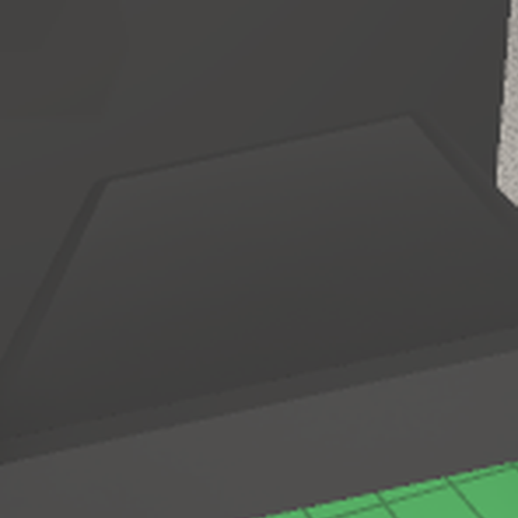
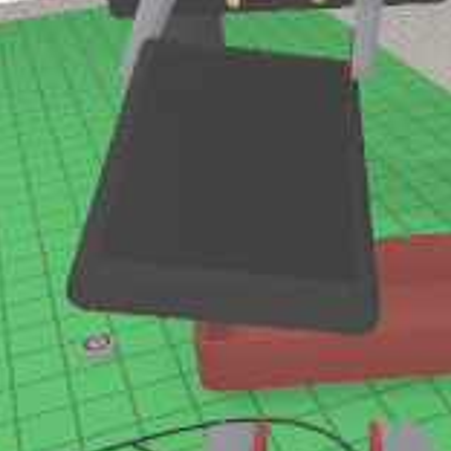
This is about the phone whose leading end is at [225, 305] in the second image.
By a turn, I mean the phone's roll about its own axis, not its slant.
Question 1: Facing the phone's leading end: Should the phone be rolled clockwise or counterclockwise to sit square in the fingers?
Counterclockwise
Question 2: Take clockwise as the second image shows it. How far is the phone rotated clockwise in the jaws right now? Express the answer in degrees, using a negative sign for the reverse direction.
12
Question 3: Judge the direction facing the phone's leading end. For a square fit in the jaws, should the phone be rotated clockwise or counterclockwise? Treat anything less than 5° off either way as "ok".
Counterclockwise
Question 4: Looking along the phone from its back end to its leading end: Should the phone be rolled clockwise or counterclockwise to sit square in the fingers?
Clockwise
